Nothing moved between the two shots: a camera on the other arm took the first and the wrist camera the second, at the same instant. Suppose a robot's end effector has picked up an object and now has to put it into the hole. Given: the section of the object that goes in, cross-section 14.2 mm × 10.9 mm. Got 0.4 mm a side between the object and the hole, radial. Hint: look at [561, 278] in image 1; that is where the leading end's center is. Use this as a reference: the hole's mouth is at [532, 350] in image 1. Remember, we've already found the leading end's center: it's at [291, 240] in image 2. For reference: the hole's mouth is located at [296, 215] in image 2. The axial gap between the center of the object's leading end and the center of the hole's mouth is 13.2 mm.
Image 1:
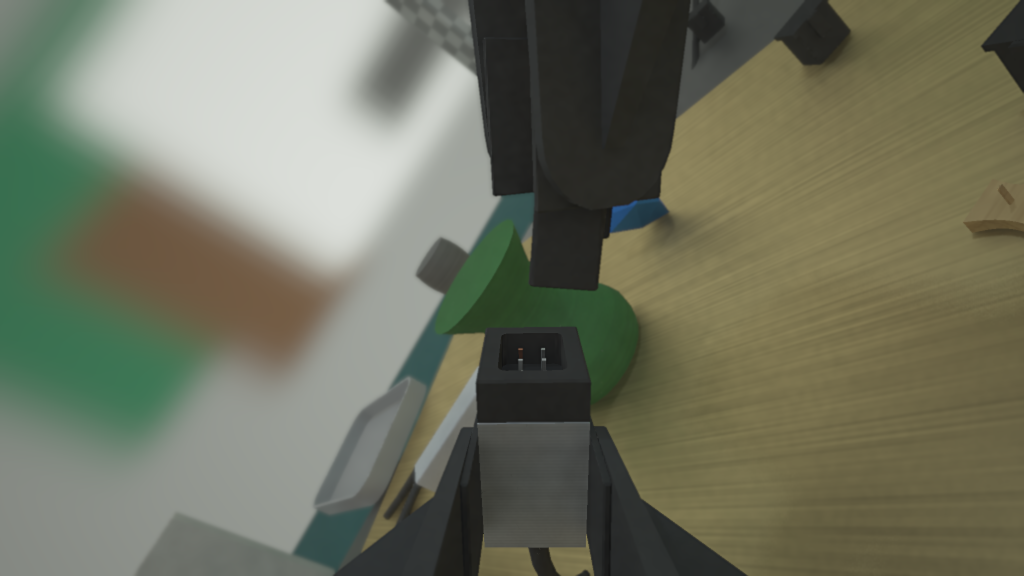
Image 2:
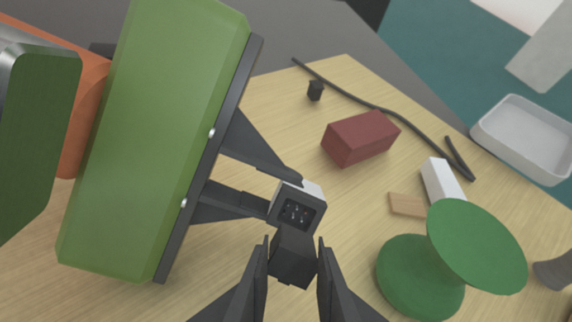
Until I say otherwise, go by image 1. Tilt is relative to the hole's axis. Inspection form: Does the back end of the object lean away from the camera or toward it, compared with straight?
The back end leans 4° away from the camera.
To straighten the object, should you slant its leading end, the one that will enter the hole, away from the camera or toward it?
away
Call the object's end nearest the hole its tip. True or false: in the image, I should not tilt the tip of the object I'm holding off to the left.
True
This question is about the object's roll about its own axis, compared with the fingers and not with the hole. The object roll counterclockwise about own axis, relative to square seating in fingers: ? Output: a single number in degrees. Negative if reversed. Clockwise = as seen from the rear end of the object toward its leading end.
-26
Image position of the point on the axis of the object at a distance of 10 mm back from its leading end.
[566, 219]
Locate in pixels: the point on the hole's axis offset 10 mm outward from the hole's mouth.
[531, 297]
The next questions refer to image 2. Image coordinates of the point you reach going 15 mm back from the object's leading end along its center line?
[292, 265]
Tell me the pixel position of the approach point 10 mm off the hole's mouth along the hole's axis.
[296, 225]
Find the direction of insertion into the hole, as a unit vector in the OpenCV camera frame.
[0.02, -0.18, 0.98]
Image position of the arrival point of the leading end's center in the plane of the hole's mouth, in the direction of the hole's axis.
[291, 225]
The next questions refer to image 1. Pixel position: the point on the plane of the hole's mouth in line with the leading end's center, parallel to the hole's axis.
[561, 349]
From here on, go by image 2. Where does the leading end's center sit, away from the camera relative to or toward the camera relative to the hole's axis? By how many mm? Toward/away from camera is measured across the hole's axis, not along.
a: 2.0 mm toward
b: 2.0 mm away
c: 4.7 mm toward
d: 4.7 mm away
d
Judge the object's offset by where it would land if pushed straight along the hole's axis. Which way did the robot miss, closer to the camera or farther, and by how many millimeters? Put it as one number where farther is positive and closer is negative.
+4.7 mm
